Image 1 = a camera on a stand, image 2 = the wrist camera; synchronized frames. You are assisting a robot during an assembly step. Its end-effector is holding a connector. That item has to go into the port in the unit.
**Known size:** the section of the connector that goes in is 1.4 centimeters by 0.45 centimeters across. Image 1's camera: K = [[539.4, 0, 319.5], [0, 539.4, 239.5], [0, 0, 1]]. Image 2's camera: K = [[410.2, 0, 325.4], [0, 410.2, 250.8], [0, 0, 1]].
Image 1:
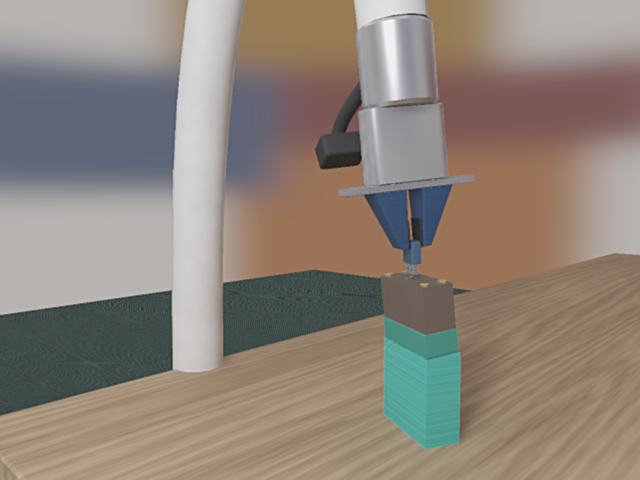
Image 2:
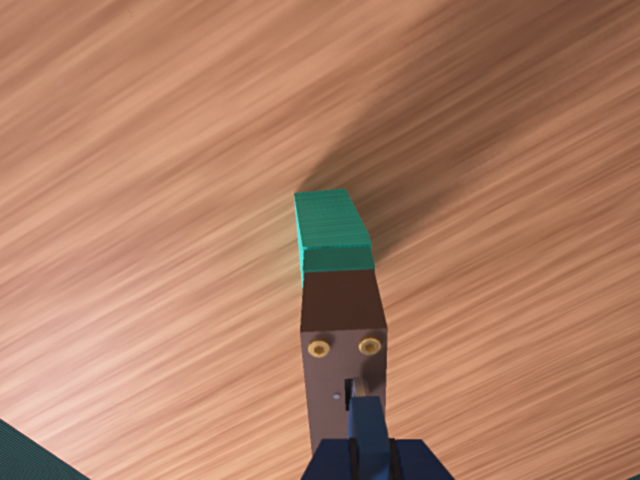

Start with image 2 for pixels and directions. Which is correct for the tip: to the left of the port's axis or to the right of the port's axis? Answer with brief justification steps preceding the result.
Tip at (359, 392), port at (352, 394)
Gap along the axis ≈ 2.1 mm
Pushed straight in, it lands at (358, 387)
Its miss has a component of 6.5 px right
Scale that way ≈ 3.05 px/mm
Offset = 6.5 / 3.05 = 2.1 mm
So: right
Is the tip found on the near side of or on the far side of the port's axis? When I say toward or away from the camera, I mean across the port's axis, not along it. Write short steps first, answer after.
Image 2: tip at (359, 392), port at (352, 394)
Image 1: tip at (412, 273), port at (412, 277)
Let g be the gap along the axis, d the offset away from image 2's camera, and s the offset to the right in image 2
s ≈ 2.1 mm
In image 2 it looks -0.6 mm out along the axis: 0.73 g + 0.68 d - 0.01 s = -0.6
In image 1 it looks 2.9 mm out along the axis: 0.98 g - 0.17 d + 0.11 s = 2.9
Solving: g = 2.2 mm, d = -3.2 mm
So: near side
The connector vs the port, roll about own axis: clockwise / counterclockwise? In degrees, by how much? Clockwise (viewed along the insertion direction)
clockwise, 4 deg
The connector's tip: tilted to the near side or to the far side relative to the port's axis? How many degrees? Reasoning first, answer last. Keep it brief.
If it were straight, the connector would be seen about 47° from end-on
It's seen about 48° from end-on
Its tail end leans 48 - 47 = 1° to the far side, so its tip points to the near side
So: near side, 1 deg
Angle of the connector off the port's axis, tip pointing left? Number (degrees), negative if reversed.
3
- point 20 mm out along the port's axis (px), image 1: (410, 253)
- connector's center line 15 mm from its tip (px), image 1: (412, 255)
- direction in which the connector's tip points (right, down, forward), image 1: [0.05, 0.99, 0.11]
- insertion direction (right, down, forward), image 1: [0.10, 0.99, 0.12]
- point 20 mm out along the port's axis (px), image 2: (357, 449)
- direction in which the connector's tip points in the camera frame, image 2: [-0.06, -0.47, 0.88]
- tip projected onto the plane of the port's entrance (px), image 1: (412, 276)
